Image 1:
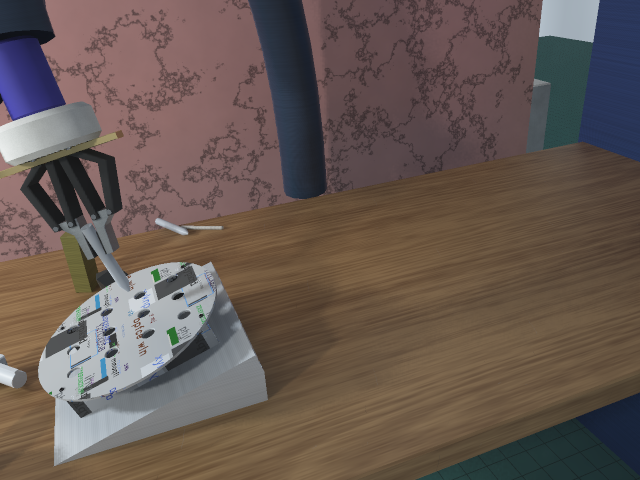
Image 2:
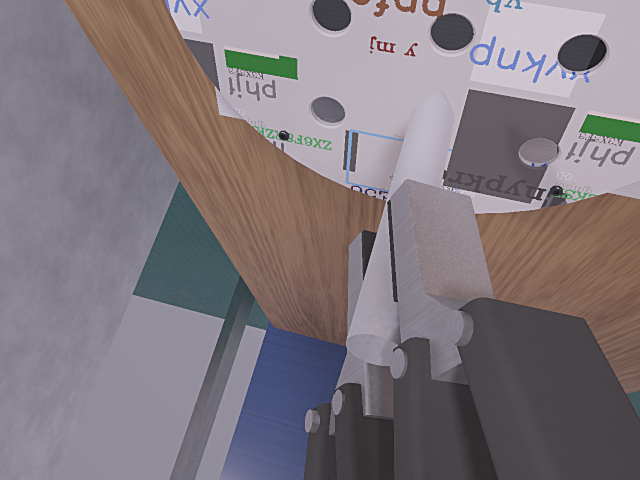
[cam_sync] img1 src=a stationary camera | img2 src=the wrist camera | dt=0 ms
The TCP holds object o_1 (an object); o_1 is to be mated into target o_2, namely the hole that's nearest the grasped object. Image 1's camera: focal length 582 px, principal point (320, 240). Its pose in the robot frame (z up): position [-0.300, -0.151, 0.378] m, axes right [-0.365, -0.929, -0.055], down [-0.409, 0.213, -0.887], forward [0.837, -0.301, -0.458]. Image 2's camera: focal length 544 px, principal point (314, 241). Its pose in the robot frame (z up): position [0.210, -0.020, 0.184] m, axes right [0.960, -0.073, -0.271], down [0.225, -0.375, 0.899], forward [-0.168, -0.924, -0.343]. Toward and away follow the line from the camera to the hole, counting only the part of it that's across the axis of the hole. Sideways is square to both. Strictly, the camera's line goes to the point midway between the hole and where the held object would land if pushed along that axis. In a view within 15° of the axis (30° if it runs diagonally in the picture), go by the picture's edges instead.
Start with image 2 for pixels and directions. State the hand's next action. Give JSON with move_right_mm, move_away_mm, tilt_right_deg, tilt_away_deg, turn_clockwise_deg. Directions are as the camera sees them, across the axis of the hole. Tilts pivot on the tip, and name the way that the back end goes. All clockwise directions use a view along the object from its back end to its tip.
{"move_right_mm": -0.5, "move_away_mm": 0.4, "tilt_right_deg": 0, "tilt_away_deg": 0, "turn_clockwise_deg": 0}
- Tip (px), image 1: (128, 290)
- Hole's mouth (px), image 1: (143, 312)
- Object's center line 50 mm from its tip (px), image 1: (101, 249)
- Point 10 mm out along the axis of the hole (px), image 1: (138, 305)
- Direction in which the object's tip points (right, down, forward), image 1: [0.32, 0.79, 0.52]
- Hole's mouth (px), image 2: (451, 35)
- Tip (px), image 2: (438, 93)
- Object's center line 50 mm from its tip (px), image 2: (402, 238)
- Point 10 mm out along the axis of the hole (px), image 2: (446, 54)
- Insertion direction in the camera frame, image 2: [0.28, -0.75, 0.59]
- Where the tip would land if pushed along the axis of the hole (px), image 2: (453, 34)
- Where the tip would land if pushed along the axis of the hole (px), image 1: (143, 312)
